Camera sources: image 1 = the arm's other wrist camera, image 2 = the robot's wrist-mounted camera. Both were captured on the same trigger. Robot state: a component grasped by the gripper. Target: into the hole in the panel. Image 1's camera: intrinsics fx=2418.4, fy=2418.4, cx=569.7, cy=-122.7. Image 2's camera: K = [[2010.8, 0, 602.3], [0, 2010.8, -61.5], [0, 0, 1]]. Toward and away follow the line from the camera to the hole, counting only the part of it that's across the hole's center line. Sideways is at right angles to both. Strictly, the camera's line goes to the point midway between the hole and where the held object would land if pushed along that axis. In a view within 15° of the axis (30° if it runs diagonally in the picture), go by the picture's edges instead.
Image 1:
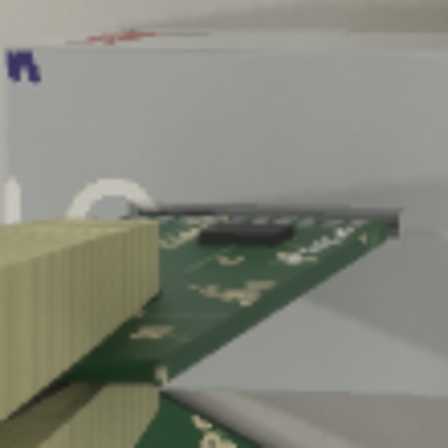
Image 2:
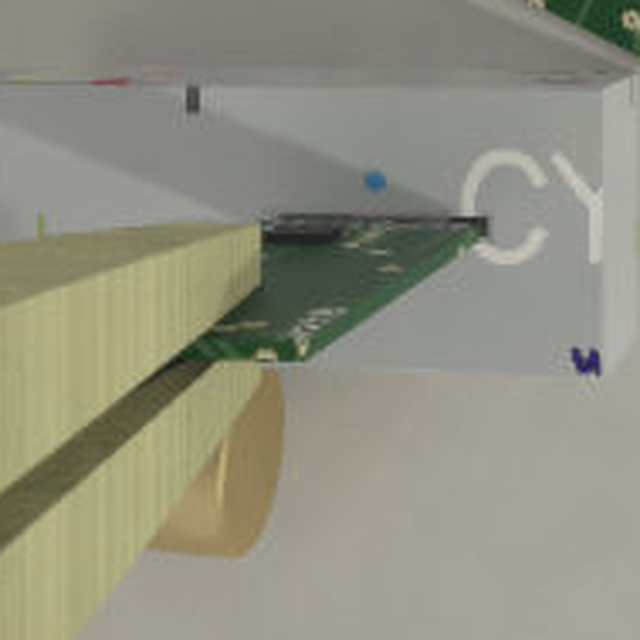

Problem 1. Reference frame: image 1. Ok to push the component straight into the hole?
Yes. It's lined up and straight, so push it straight in.
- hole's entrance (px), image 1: (265, 224)
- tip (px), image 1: (257, 227)
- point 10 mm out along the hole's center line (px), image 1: (230, 242)
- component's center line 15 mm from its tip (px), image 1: (201, 255)
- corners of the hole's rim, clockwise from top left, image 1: (136, 209), (397, 215), (397, 239), (136, 233)
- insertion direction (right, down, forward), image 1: [0.15, 0.00, 0.99]
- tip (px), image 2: (371, 230)
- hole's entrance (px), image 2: (376, 225)
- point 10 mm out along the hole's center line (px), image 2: (348, 240)
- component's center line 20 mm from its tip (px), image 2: (309, 262)
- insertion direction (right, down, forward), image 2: [0.15, 0.00, 0.99]
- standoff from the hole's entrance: 0.0022 m
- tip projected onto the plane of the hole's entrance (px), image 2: (377, 226)
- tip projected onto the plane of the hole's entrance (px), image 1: (265, 223)
